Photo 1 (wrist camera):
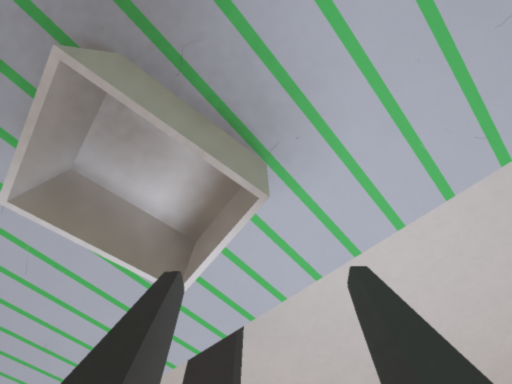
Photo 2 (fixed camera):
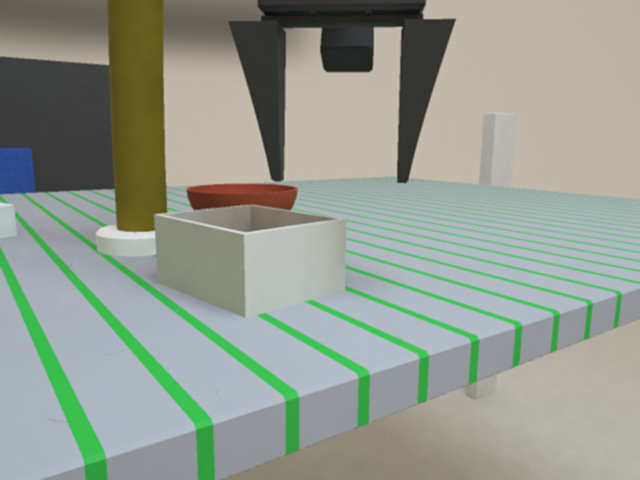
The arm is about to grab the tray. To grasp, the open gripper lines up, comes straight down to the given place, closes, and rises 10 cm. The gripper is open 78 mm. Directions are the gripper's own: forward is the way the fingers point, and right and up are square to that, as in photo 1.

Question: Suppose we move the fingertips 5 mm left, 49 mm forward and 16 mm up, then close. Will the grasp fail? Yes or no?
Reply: No

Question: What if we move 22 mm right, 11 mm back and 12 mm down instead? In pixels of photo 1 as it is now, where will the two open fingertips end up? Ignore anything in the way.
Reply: (229, 315) and (402, 311)

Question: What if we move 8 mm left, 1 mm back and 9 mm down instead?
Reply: (168, 295) and (329, 290)

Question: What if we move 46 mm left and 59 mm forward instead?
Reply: (140, 216) and (252, 213)

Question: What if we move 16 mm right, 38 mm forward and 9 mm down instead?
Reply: (226, 244) and (352, 240)

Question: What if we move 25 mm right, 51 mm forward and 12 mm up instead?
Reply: (239, 204) and (363, 200)

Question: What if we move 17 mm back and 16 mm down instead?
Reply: (178, 336) and (357, 332)

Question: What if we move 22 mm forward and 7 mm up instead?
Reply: (191, 239) and (336, 234)

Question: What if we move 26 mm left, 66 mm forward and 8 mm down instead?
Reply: (174, 220) and (281, 216)
